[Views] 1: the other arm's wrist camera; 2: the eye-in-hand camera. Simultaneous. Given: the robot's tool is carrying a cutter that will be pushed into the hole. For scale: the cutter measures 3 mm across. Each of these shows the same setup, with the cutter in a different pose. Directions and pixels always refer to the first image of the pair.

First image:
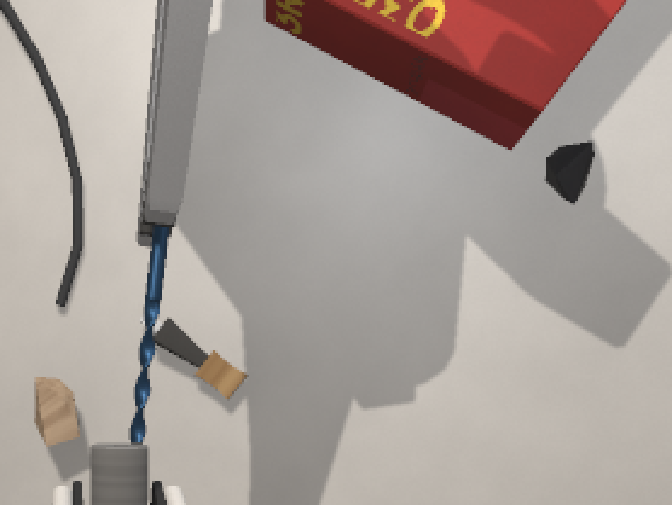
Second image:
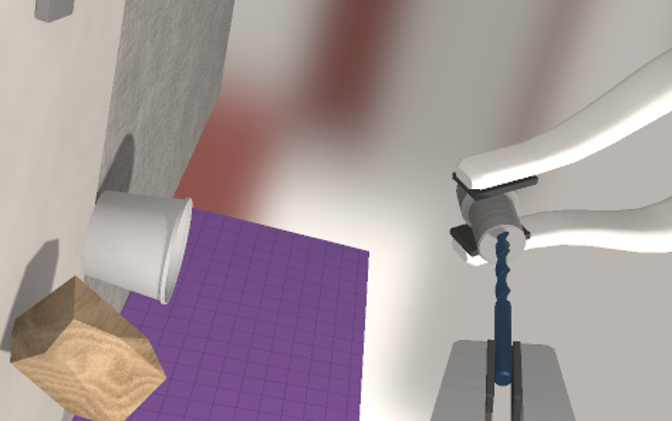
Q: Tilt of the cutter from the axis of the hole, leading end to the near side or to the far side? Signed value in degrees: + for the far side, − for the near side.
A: -12

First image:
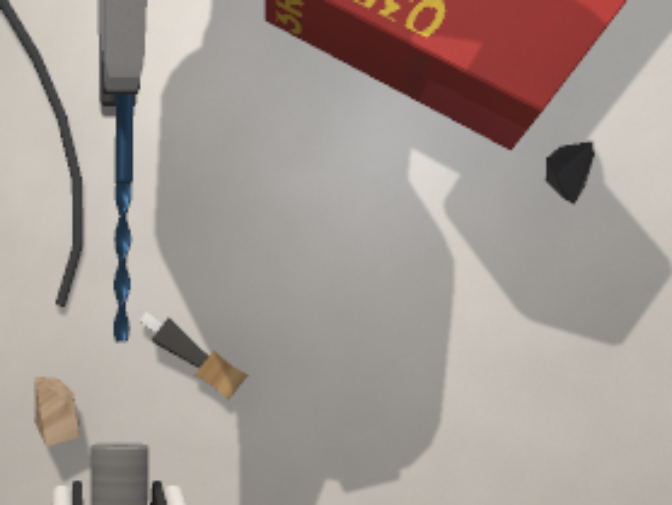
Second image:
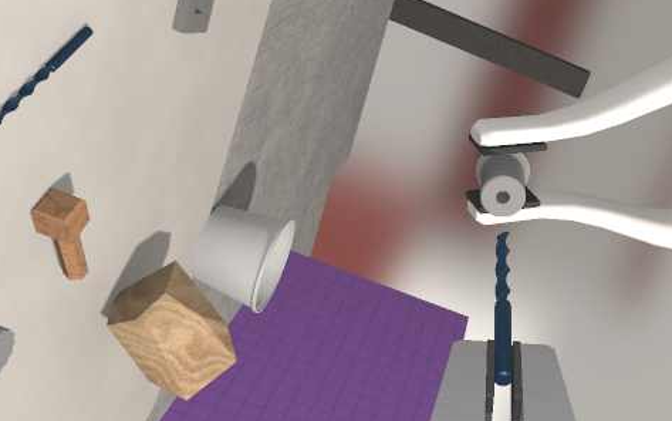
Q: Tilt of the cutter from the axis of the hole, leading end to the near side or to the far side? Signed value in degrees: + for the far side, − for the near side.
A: 0

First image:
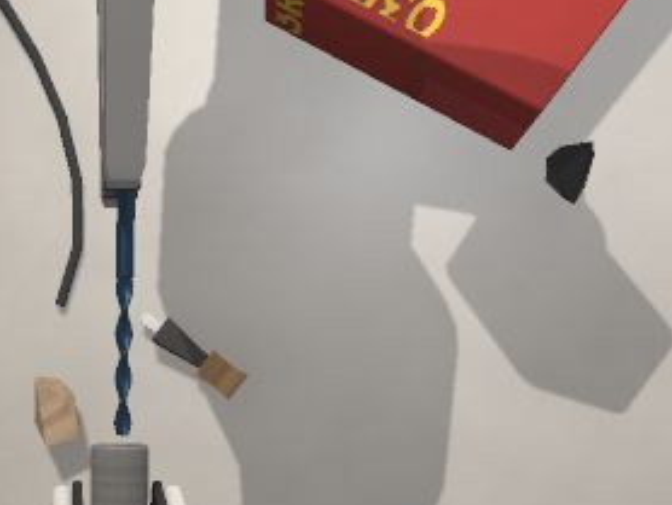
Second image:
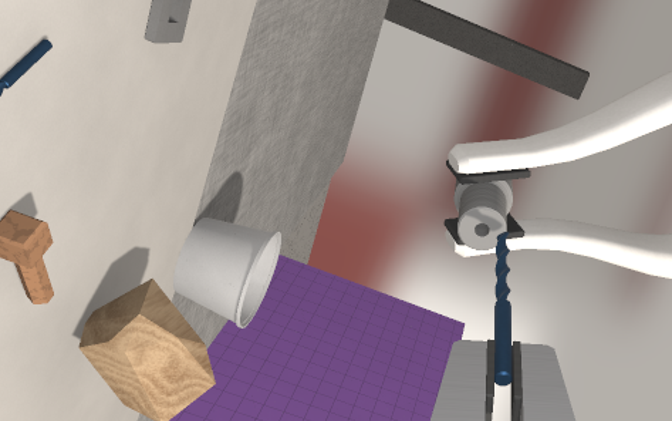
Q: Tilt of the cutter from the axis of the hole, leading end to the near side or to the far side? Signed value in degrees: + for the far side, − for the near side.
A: 0

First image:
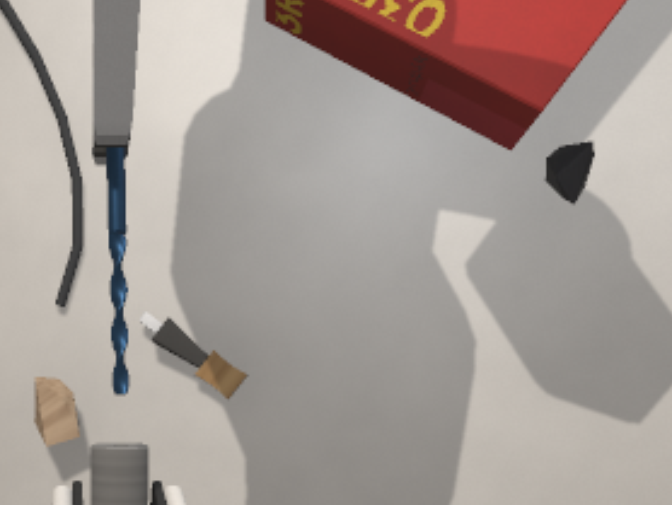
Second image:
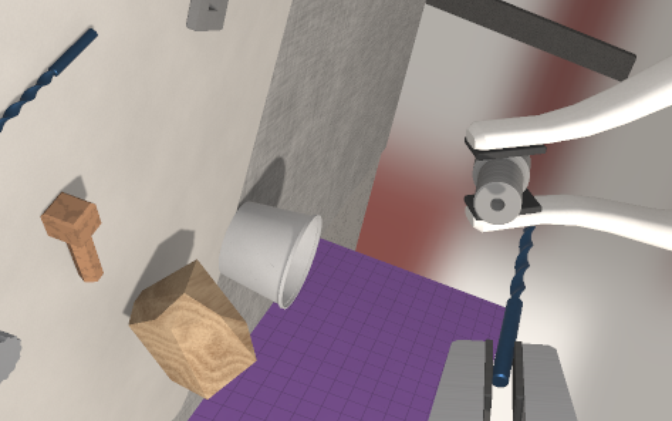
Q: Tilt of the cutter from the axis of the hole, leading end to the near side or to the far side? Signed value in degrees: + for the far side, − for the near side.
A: -4

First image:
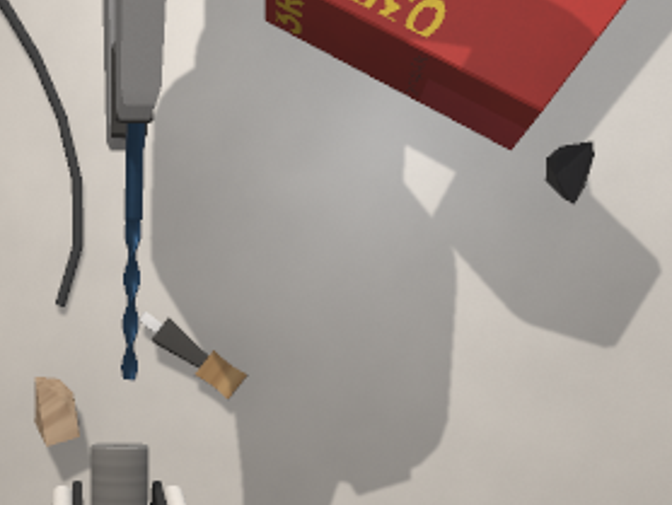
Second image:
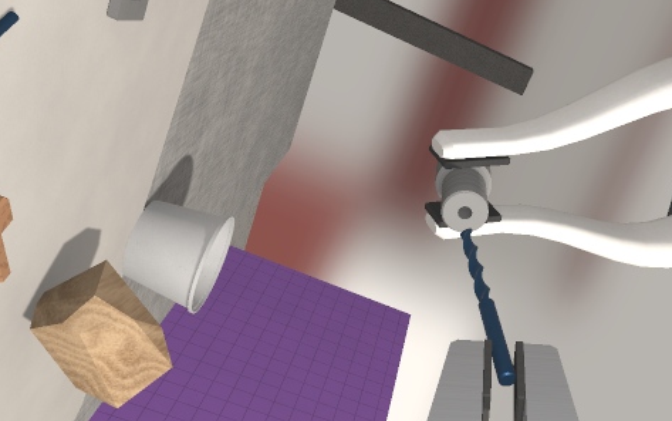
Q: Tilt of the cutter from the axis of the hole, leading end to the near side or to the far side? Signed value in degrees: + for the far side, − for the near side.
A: 7
